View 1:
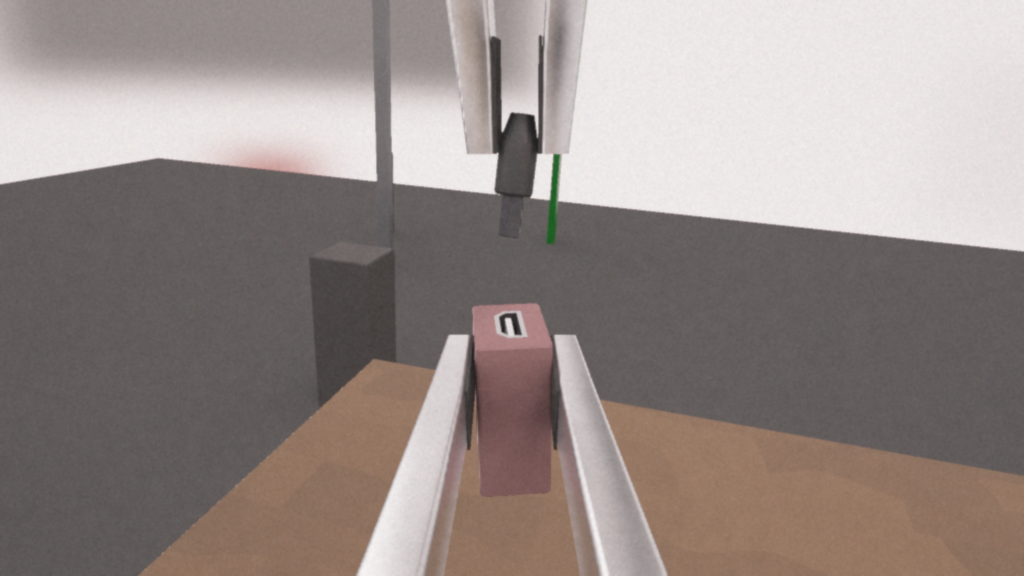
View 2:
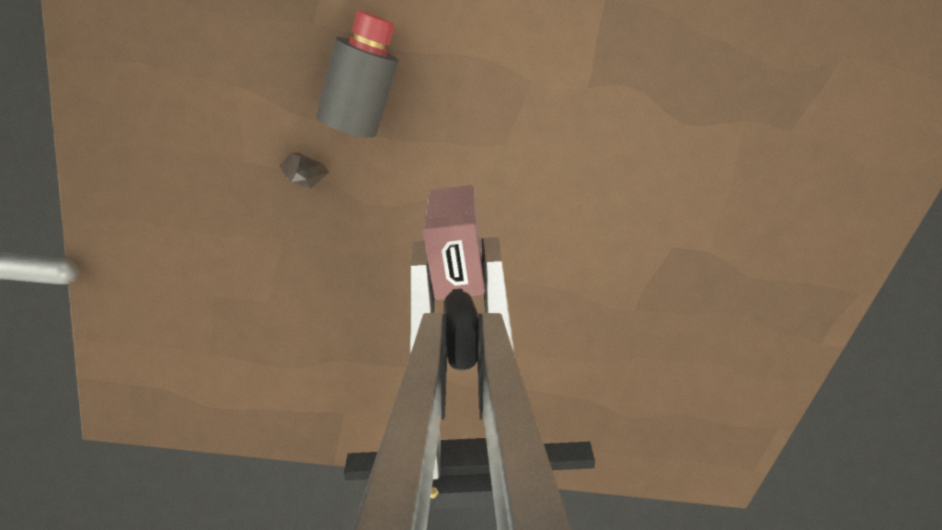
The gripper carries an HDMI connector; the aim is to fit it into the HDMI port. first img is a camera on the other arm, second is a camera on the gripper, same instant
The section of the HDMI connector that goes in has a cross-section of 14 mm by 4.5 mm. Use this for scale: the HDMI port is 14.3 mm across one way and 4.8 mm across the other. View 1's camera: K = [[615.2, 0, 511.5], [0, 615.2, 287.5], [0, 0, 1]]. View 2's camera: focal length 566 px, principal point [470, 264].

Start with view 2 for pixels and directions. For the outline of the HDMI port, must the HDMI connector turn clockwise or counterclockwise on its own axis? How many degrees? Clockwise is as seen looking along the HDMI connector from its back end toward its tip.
Counterclockwise, 8 degrees

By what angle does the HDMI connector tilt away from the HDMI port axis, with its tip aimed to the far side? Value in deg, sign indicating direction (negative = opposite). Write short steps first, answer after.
If it were straight, the HDMI connector would be seen about 31° from end-on
It's seen about 23° from end-on
Its back end leans 31 - 23 = 8° to the near side, so its tip points to the far side
Answer: 8

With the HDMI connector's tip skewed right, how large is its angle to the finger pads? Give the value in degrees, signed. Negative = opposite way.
-7

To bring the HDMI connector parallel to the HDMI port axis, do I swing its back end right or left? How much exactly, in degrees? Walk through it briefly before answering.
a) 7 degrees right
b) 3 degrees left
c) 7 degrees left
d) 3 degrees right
Tip at [455, 310]
20 mm back along its center line: [462, 337]
If it were straight, that would be at [454, 348]
The difference has a component of 8.3 px right
At about 3.68 px/mm, that's 8.3 / 3.68 = 2.3 mm
Its back end leans asin(2.3 / 20) = 7° that way, so its tip points left
Answer: c

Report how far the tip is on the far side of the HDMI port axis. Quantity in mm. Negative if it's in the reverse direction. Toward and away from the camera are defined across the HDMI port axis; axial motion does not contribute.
4.0

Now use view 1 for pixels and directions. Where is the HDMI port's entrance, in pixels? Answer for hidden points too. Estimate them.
[509, 324]

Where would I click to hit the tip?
[509, 233]

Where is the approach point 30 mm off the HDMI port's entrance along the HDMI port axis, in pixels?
[508, 203]

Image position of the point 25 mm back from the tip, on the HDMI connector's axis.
[522, 120]

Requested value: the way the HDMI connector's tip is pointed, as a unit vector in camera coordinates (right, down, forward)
[-0.11, 0.97, 0.20]

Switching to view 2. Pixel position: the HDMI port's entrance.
[454, 263]

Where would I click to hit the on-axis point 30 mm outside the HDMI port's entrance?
[453, 309]

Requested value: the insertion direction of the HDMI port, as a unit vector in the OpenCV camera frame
[-0.01, -0.44, 0.90]

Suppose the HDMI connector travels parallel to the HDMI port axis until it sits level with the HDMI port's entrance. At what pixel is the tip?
[455, 274]

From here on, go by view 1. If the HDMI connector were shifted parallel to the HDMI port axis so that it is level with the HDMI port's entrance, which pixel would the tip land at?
[510, 330]
